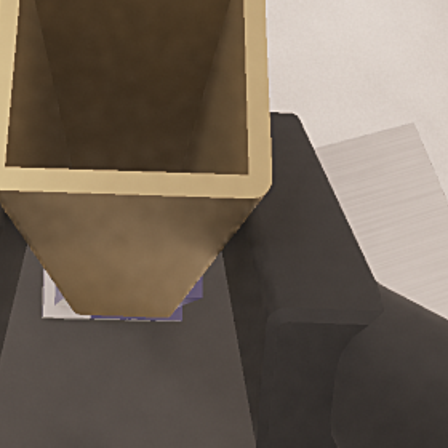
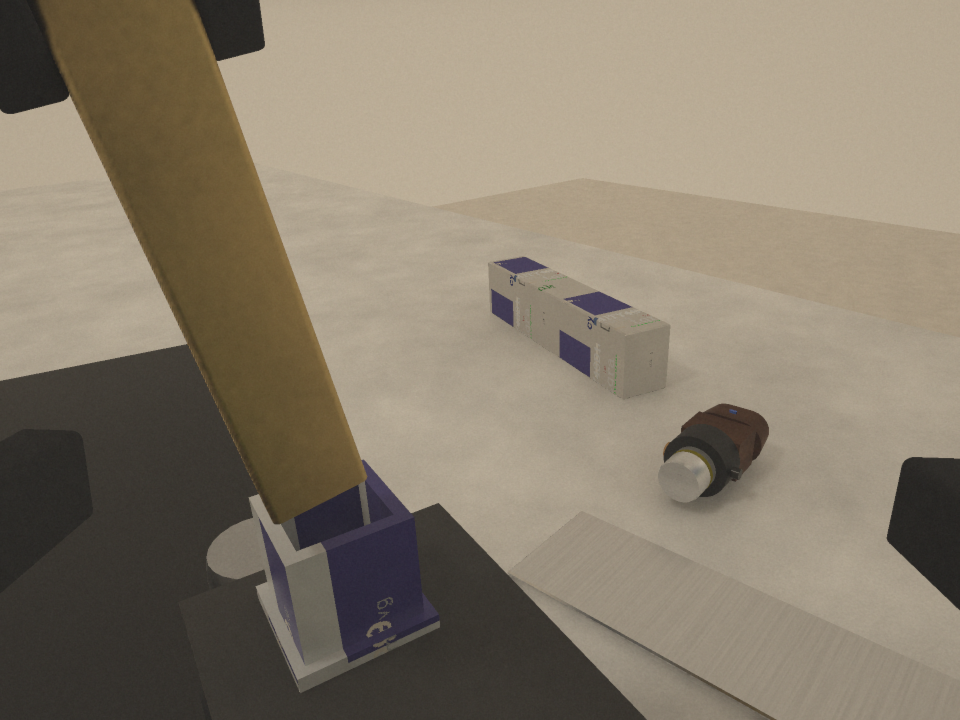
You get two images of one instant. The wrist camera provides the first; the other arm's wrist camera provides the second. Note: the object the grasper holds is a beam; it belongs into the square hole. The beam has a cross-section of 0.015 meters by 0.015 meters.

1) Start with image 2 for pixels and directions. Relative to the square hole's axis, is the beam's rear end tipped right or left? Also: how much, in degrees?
10° left

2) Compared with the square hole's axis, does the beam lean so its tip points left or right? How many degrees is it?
10° right

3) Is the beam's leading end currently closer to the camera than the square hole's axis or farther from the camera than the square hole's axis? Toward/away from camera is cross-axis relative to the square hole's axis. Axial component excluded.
closer

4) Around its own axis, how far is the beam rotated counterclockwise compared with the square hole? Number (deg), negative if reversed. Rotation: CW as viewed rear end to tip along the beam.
-1

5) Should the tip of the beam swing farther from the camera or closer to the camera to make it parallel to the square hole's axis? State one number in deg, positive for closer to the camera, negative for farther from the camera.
3

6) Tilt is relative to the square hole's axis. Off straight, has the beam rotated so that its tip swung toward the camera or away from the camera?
Away from the camera

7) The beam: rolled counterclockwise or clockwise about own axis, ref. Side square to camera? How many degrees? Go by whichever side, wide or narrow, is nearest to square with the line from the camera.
5° counterclockwise

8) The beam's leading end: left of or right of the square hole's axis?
left

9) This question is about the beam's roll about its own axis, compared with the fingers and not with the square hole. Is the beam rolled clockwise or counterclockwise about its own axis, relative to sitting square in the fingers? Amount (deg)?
0°
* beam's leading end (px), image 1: (123, 263)
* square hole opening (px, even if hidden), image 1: (136, 226)
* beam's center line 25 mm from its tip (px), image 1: (124, 237)
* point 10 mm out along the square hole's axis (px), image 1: (149, 215)
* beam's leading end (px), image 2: (308, 477)
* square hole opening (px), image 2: (328, 506)
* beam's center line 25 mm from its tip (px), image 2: (249, 338)
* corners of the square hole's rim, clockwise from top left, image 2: (266, 499), (356, 469), (393, 514), (296, 551)
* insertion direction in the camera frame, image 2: [0.05, 0.91, 0.42]
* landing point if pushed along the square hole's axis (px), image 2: (318, 539)
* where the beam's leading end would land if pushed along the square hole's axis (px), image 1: (110, 273)

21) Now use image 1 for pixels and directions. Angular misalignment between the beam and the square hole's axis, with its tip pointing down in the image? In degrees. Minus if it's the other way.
-1
